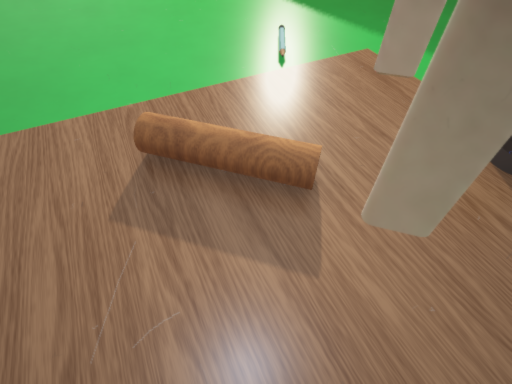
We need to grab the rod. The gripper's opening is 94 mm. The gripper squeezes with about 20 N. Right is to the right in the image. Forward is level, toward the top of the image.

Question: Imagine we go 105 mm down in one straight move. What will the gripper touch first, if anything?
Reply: The table
